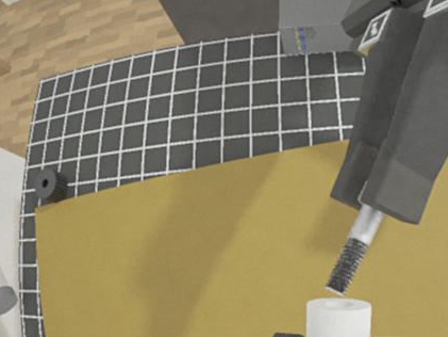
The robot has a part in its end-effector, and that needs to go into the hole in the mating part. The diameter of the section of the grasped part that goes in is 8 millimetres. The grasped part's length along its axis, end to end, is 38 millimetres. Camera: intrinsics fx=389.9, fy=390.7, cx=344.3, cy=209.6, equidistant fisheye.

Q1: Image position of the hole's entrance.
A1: [339, 304]

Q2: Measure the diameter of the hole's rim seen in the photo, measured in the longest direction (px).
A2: 30 px

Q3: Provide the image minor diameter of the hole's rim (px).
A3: 6 px

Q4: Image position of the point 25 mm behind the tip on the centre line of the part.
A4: [367, 221]

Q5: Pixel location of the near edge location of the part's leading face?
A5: [334, 292]

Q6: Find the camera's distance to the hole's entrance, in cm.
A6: 11.3 cm

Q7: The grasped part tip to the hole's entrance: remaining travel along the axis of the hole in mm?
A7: 1.8 mm

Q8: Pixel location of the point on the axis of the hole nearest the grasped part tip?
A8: [339, 298]

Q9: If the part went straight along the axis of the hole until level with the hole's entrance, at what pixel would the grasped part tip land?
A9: [333, 298]

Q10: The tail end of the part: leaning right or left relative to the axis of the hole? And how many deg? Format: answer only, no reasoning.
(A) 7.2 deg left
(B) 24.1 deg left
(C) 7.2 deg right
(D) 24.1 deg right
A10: D

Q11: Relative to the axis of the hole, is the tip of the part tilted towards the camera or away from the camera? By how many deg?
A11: Towards, 12.0 deg

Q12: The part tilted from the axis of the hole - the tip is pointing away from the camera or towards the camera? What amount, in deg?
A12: Towards, 12.0 deg

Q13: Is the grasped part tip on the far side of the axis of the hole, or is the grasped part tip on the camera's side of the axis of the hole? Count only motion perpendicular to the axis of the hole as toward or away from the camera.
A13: Far side

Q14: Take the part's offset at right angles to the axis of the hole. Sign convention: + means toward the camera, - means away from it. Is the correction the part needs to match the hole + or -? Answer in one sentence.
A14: The correction is +.

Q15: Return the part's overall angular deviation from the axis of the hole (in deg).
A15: 26.7 deg
